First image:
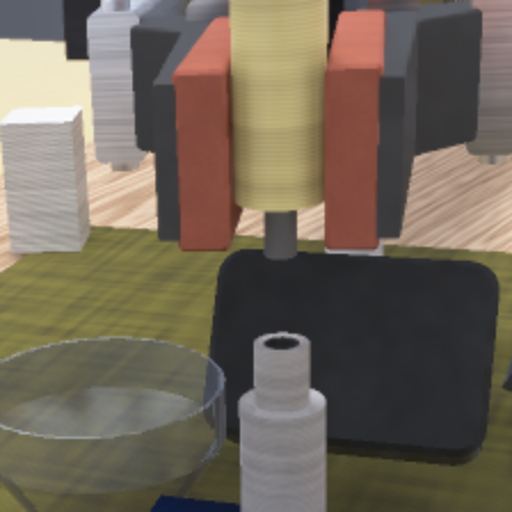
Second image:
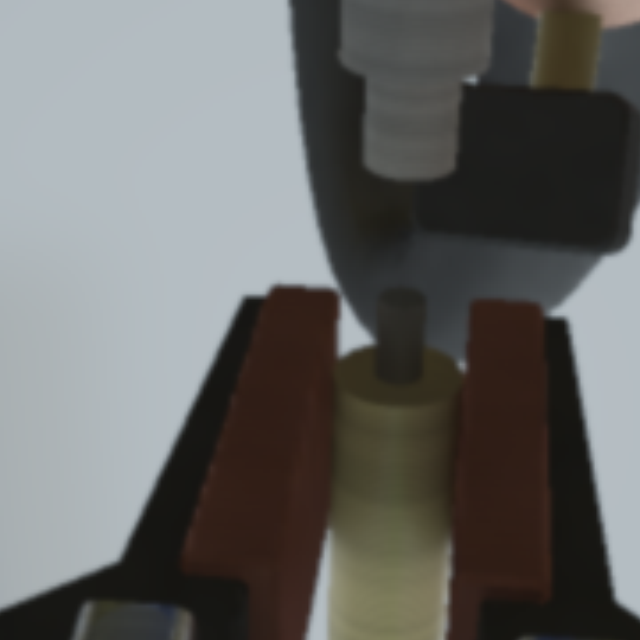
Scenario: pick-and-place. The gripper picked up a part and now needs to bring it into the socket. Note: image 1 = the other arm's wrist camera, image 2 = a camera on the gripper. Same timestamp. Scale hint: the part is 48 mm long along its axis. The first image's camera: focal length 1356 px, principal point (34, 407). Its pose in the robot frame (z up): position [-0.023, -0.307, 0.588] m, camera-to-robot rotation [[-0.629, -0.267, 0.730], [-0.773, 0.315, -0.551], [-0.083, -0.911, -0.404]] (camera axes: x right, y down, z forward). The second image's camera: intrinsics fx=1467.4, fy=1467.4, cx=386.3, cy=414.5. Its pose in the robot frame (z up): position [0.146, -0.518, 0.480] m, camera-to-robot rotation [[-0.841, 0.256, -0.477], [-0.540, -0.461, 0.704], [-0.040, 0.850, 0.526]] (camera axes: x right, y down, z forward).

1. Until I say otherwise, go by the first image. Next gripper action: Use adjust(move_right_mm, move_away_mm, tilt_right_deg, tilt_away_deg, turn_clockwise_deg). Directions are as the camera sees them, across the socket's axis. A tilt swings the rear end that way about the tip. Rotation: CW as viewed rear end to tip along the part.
adjust(0.0, 0.0, 0, 0, 0)
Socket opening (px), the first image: (281, 343)
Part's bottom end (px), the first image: (280, 254)
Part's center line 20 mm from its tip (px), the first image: (279, 92)
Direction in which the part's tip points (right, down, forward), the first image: [0.08, 0.91, 0.40]
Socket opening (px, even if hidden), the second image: (409, 162)
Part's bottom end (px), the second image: (402, 297)
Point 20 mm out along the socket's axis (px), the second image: (398, 384)
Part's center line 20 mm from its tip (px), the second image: (392, 498)
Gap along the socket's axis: 11.8 mm
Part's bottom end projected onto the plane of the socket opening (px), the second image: (409, 162)
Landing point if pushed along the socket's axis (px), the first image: (281, 343)
